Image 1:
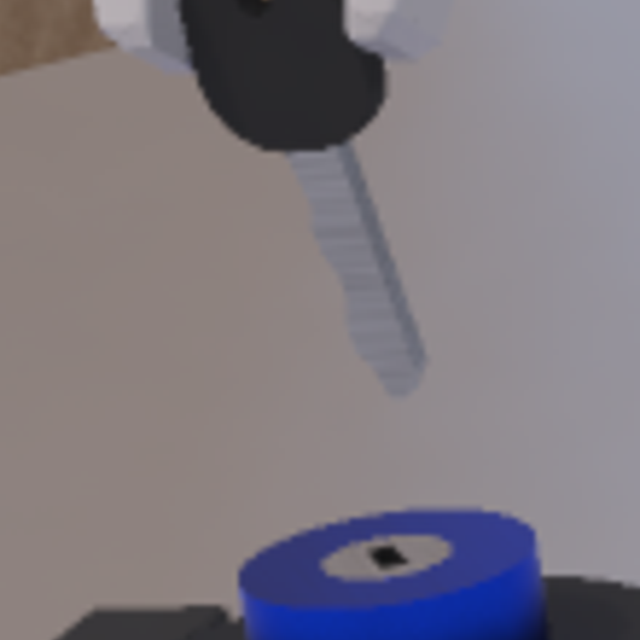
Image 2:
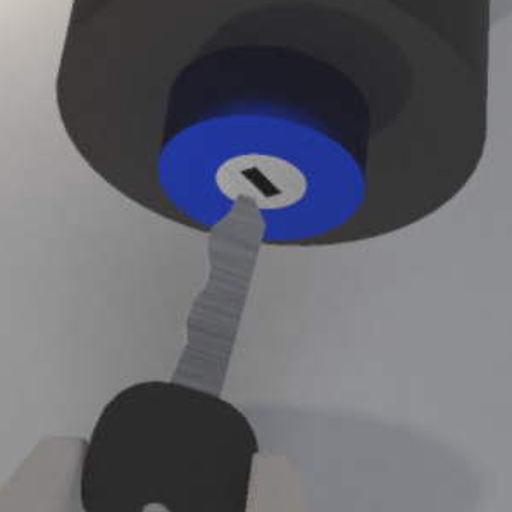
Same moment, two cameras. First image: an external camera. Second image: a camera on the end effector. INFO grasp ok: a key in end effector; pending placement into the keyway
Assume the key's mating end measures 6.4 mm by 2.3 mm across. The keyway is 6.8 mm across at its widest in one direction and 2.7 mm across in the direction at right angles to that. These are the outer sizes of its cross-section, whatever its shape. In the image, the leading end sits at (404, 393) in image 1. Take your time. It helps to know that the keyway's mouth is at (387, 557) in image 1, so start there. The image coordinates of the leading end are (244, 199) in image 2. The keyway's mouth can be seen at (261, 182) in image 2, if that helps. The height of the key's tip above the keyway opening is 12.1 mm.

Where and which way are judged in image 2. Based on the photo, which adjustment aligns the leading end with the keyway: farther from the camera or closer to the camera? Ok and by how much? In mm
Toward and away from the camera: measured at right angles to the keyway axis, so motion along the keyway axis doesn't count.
13 mm farther
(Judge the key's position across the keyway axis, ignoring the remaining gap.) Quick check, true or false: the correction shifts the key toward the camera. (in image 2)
False
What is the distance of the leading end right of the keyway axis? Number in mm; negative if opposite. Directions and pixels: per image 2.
-2
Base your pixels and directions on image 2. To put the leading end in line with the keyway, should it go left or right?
right
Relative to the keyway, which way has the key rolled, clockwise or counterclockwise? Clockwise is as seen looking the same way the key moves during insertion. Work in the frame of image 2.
counterclockwise
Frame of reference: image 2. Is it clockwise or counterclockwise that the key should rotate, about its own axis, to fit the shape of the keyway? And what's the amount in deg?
41° clockwise
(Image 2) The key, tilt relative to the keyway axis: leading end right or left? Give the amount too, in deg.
7° right
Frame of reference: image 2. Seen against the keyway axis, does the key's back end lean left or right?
left
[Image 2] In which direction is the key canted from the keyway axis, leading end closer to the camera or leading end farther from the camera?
closer
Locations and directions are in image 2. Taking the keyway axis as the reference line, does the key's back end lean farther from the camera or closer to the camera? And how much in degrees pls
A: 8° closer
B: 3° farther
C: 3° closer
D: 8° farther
D
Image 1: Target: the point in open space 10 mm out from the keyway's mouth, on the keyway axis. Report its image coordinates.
(371, 456)
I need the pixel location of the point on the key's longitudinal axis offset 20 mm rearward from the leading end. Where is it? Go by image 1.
(337, 204)
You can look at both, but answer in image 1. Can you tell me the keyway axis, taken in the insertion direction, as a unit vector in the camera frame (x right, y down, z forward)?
[0.11, 0.93, 0.36]
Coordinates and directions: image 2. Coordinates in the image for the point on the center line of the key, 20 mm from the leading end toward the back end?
(204, 345)
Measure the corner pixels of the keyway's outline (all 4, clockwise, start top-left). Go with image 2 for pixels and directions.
(239, 171), (255, 166), (282, 192), (266, 197)
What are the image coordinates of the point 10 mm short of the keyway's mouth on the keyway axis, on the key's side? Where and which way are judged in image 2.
(253, 243)
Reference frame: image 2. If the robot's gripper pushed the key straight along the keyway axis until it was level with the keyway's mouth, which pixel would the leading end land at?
(254, 121)
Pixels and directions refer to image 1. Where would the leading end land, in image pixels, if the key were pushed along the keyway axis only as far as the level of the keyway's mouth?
(422, 513)
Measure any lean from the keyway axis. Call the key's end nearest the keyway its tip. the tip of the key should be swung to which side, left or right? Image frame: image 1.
left
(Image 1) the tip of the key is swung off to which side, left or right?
right
